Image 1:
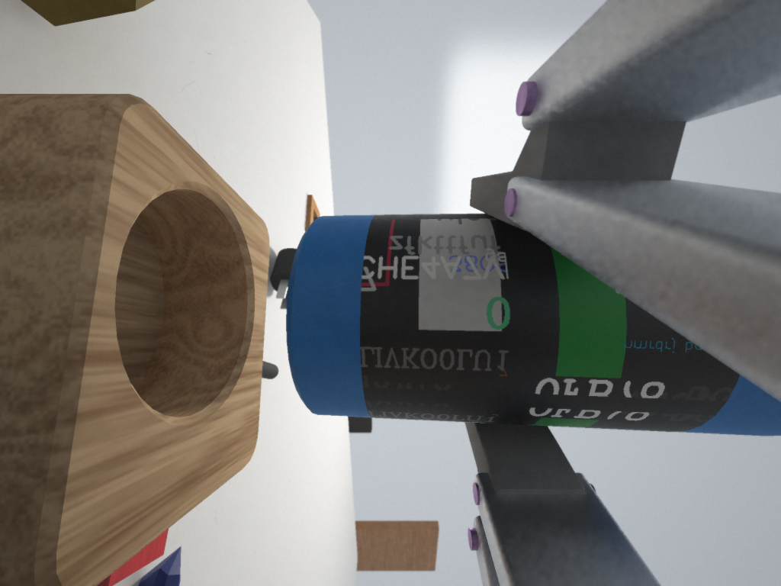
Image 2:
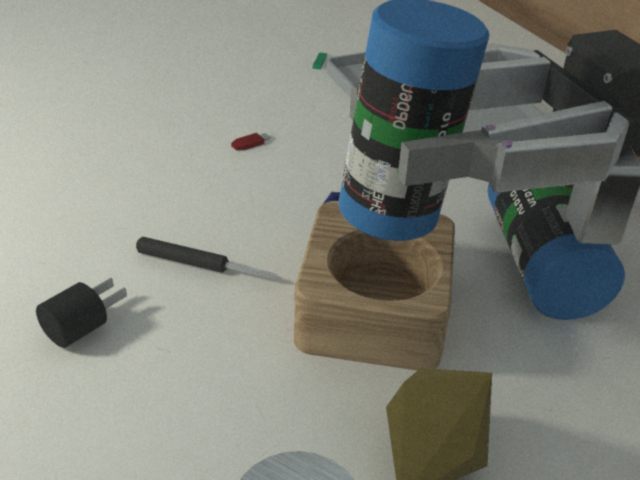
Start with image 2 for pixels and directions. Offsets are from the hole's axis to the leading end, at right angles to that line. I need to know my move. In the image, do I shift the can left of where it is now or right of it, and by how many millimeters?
Right of it, 1.3 mm

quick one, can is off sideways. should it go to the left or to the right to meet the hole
to the right

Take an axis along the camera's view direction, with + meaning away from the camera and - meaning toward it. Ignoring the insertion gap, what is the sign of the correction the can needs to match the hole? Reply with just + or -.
-

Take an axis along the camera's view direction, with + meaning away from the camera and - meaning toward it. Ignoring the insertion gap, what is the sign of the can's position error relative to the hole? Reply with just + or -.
+

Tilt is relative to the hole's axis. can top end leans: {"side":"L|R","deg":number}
{"side":"R","deg":6}

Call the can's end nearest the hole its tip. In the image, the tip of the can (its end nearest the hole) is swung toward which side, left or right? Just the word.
left
